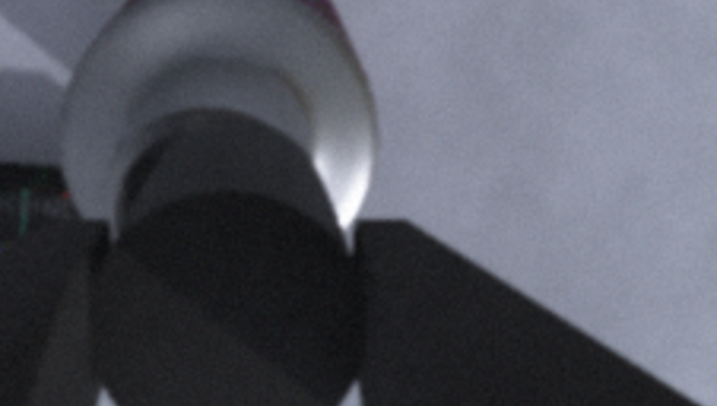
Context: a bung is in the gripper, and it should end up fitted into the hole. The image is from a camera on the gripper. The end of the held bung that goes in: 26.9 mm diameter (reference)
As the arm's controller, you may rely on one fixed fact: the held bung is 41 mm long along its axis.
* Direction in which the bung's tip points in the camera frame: [-0.02, -0.14, 0.99]
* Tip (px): (236, 208)
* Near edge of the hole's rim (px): (217, 126)
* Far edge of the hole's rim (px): (198, 308)
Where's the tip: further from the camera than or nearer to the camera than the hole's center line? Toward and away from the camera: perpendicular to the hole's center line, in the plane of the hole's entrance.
Nearer
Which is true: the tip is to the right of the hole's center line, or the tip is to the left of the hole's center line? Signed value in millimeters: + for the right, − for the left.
3.8
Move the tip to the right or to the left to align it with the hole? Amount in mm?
Left, 3.8 mm
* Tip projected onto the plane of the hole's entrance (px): (238, 185)
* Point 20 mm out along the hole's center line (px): (201, 264)
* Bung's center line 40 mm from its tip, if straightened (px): (228, 321)
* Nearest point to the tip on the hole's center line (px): (204, 243)
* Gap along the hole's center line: 11.3 mm
